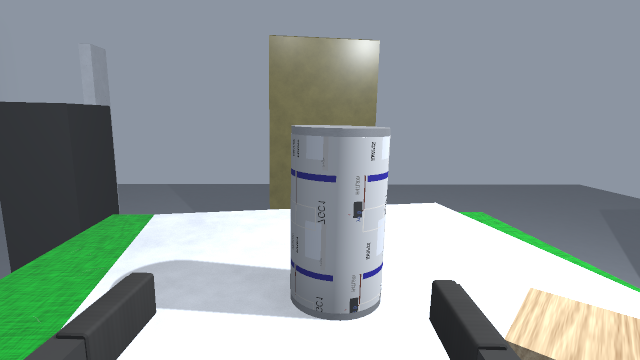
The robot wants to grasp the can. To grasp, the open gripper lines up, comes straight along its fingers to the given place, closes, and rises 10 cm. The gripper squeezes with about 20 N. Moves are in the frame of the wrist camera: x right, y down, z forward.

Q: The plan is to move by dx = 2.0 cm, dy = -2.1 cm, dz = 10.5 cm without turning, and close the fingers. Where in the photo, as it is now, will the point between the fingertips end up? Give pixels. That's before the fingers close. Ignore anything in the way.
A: (333, 214)

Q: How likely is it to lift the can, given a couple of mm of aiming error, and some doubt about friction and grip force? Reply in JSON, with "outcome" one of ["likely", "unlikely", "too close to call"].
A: {"outcome": "likely"}

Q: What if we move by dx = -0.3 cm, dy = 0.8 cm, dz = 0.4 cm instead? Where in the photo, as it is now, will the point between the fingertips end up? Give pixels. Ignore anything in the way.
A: (287, 313)

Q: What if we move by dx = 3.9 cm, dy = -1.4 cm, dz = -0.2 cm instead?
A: (396, 261)

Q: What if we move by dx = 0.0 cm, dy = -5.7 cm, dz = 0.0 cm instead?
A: (292, 145)

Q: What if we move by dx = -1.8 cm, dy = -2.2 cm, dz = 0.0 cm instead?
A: (245, 238)

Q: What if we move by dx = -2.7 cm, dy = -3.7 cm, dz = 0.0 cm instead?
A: (221, 199)

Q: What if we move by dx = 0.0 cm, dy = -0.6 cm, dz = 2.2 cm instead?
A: (296, 267)

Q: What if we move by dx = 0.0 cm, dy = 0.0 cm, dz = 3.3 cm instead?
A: (298, 272)
